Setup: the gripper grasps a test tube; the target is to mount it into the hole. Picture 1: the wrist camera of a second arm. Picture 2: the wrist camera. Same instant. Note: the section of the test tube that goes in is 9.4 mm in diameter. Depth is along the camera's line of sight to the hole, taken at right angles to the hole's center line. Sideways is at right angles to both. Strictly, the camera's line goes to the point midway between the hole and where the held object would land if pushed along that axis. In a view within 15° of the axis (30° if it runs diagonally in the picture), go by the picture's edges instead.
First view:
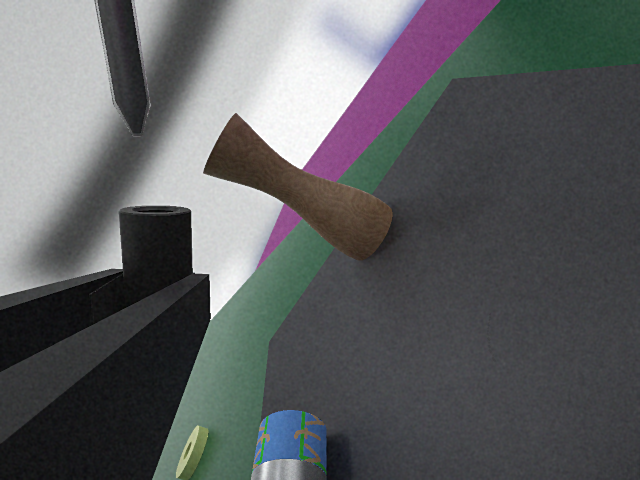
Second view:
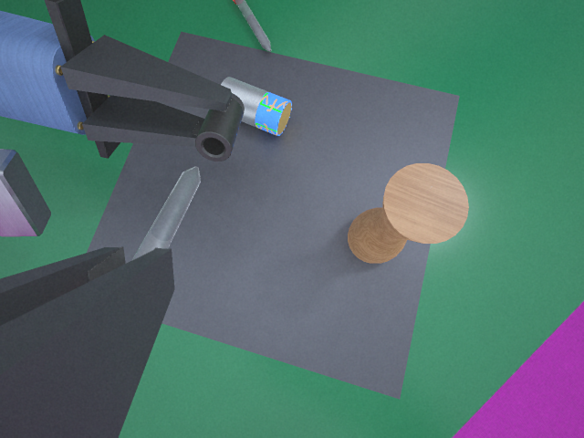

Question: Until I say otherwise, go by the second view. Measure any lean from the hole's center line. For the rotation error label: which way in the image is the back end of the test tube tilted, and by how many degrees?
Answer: Left, 4°
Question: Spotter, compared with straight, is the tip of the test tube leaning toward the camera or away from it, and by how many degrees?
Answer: Away from the camera, 5°
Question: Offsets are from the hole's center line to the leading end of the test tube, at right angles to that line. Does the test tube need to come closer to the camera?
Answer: No.
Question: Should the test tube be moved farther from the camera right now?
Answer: Yes
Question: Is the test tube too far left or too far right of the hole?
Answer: left
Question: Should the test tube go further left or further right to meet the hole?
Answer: right
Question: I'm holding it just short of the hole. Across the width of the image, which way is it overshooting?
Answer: To the left.
